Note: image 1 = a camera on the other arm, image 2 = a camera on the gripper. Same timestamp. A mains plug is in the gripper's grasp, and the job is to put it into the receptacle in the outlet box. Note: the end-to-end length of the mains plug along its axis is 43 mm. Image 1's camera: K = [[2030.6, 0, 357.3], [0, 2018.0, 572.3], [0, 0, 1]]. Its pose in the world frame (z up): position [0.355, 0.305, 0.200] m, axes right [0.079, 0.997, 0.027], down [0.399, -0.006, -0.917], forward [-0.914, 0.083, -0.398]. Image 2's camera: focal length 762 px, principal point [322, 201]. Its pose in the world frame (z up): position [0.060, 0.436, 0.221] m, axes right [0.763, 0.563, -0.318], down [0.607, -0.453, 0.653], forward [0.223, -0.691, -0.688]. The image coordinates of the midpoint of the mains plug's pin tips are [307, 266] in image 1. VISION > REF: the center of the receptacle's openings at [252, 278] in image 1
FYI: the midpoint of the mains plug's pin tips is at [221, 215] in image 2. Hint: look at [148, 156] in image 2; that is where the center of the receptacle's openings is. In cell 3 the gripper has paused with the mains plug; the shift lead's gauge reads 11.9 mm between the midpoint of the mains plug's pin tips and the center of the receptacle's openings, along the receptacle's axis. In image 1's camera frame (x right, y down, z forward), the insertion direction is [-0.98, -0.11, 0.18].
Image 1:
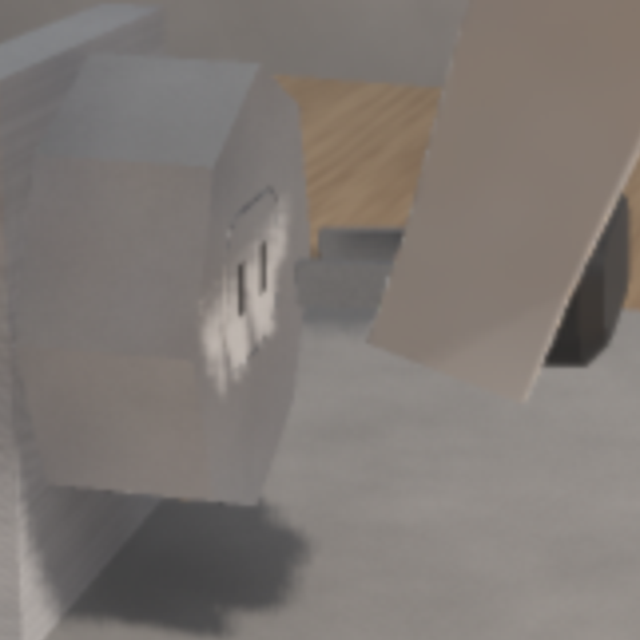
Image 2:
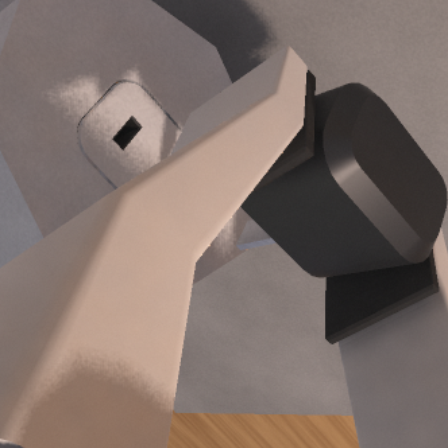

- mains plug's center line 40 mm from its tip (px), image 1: [595, 269]
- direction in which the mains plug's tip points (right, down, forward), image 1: [-0.97, -0.05, 0.25]
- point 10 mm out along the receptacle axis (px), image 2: [181, 140]
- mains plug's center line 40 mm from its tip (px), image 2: [387, 174]
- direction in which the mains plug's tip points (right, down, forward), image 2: [-0.75, 0.18, 0.64]
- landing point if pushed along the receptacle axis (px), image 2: [182, 230]
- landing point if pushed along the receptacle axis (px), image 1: [225, 259]
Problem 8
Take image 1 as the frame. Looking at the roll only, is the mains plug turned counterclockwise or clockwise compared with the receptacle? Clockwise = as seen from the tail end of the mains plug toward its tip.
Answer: counterclockwise
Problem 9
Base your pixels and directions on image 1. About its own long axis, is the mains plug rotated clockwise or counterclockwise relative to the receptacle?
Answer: counterclockwise
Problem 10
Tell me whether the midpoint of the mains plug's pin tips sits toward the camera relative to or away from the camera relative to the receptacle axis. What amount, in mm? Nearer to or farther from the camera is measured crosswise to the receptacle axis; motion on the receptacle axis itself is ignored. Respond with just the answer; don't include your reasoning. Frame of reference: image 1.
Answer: toward, 16.3 mm
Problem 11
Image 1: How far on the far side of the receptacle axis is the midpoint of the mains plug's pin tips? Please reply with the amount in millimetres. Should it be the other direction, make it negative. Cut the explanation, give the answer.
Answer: -16.3
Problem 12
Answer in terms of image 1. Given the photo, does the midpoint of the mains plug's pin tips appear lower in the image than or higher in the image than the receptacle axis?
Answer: higher
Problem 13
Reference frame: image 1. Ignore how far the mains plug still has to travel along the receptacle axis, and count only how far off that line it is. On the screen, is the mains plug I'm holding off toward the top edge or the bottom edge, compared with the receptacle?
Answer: top
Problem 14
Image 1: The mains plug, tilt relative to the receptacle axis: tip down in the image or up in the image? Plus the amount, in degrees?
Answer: down, 4°
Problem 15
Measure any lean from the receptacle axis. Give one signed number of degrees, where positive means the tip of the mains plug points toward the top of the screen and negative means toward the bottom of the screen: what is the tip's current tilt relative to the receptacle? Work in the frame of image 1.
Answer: -4
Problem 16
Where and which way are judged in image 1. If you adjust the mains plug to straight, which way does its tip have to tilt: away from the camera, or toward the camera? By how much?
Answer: Toward the camera, 3 degrees
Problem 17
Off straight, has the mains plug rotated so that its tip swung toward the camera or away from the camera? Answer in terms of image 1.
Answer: Away from the camera
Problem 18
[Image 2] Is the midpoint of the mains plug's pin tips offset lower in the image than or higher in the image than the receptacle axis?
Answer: lower
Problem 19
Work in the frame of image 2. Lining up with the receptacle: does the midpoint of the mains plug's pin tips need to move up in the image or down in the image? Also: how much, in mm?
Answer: up, 16.4 mm
